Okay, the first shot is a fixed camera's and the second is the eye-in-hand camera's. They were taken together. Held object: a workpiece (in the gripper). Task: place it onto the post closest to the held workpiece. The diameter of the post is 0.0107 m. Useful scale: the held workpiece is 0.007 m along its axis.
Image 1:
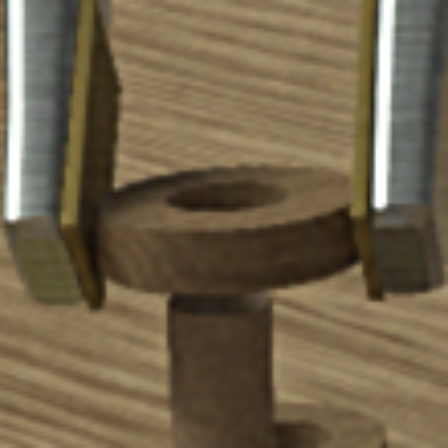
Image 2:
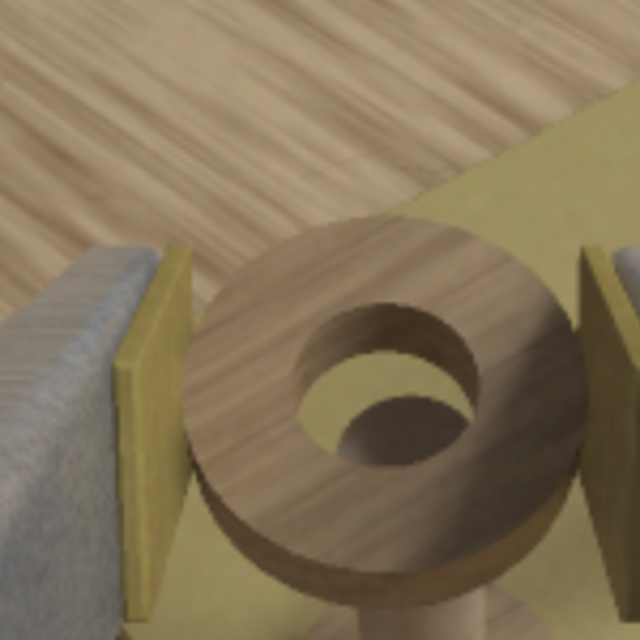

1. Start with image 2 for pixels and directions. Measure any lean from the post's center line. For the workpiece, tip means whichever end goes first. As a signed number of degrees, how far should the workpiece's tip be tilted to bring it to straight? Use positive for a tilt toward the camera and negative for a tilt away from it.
+2°
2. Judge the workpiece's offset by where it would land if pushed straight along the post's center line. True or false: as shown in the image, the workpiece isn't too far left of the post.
False
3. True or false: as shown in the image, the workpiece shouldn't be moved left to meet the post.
True
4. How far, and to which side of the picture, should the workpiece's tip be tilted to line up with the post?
3° to the right
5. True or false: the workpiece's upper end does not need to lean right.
true
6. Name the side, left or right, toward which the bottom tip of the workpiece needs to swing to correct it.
right
